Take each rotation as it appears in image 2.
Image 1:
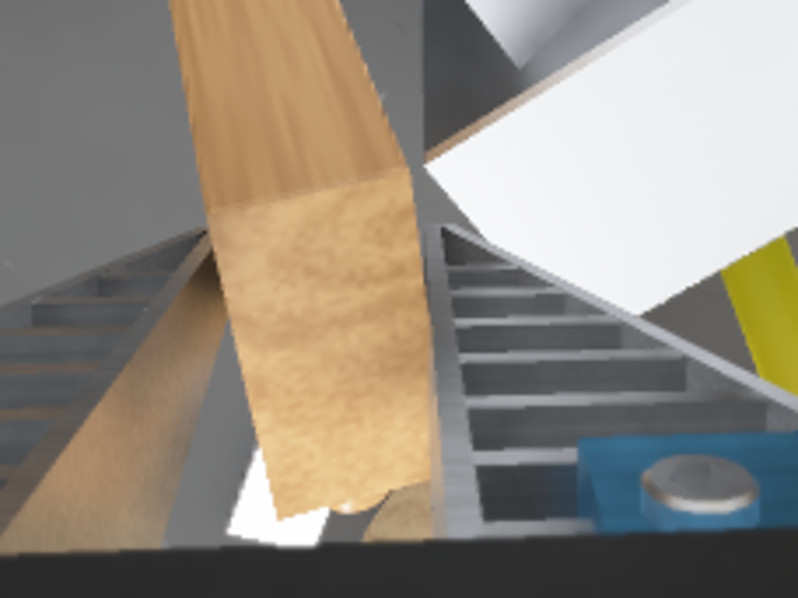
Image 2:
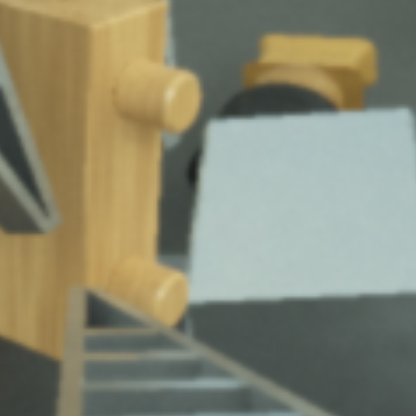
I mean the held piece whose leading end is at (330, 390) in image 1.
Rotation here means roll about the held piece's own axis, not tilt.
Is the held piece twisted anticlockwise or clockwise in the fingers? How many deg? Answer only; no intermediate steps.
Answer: 13 degrees clockwise
